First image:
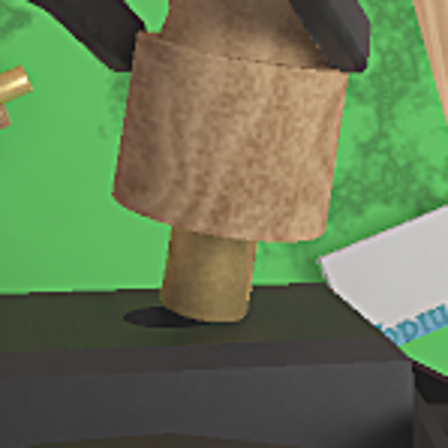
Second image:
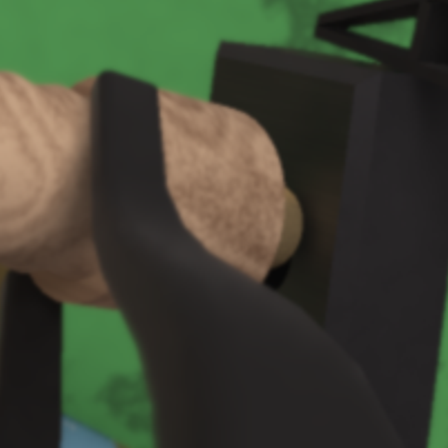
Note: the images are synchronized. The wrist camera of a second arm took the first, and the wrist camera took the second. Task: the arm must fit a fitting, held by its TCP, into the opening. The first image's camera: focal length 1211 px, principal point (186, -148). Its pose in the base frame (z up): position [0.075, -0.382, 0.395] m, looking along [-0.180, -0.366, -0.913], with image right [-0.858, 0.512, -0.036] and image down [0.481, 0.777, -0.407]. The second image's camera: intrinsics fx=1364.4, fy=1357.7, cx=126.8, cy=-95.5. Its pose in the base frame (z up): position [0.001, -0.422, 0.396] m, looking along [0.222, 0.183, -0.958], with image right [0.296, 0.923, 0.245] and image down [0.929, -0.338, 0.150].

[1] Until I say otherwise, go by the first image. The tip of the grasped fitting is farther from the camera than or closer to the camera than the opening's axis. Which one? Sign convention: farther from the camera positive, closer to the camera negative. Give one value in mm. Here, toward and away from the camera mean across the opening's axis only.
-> -2.4
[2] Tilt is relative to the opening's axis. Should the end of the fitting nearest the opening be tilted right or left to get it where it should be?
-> right
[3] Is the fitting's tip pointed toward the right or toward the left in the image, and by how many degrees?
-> Toward the left, 9°
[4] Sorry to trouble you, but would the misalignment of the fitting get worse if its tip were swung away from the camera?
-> Yes
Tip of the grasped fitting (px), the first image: (203, 307)
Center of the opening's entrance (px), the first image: (169, 316)
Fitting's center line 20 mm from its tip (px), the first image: (232, 119)
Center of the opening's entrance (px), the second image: (264, 248)
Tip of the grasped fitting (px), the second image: (273, 226)
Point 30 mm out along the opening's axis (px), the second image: (37, 246)
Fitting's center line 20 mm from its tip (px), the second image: (140, 198)
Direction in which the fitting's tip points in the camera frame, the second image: [0.76, 0.29, 0.59]
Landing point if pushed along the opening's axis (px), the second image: (283, 226)
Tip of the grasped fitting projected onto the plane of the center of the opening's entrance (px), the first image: (203, 322)
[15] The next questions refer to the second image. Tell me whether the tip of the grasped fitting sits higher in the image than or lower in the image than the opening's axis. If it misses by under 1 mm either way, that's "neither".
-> Higher
